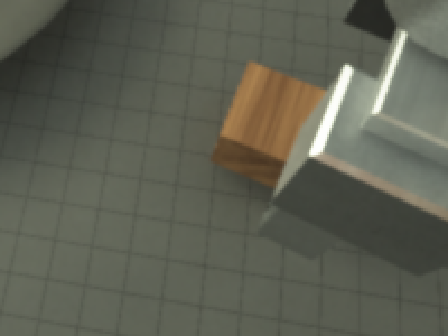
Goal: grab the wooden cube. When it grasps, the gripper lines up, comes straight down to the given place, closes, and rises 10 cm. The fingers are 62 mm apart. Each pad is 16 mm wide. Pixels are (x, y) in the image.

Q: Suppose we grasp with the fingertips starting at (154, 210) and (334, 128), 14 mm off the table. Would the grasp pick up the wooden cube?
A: No
